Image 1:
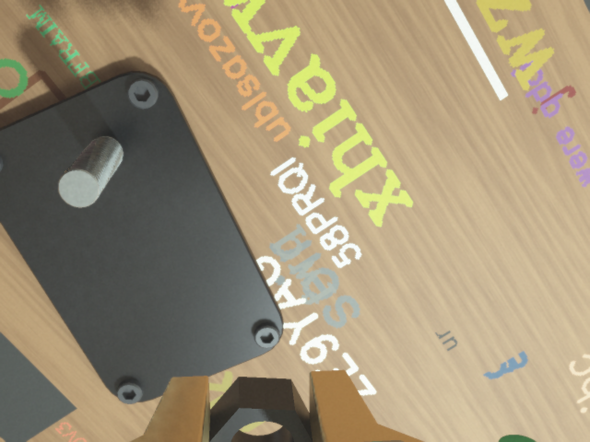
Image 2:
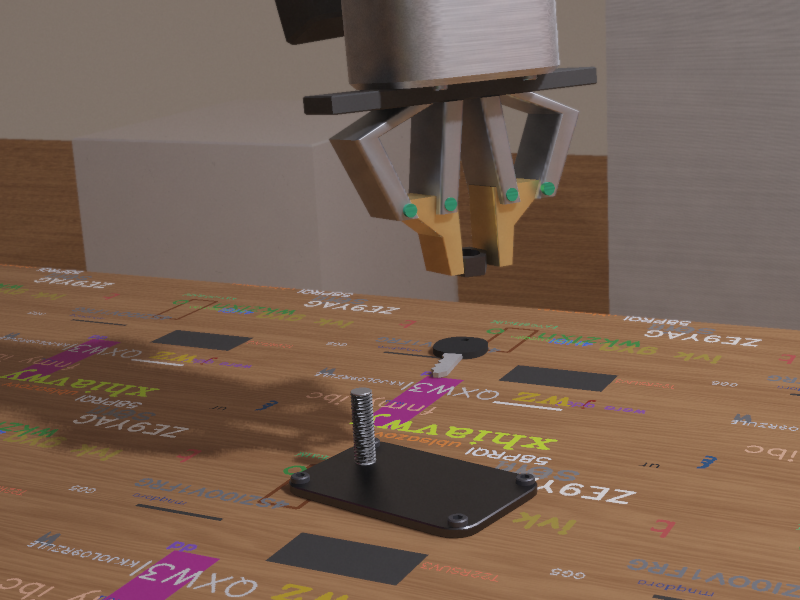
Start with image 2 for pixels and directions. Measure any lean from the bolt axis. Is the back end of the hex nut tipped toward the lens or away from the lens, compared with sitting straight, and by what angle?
Toward the lens, 3°
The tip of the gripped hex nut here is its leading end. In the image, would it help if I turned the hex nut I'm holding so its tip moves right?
Yes
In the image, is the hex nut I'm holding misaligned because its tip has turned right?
No
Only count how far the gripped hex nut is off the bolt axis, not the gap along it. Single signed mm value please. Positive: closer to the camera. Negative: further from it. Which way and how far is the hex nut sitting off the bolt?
3
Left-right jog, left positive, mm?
39 mm
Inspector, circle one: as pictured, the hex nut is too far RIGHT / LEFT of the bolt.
Right
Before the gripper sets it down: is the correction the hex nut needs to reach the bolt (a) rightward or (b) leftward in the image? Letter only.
b
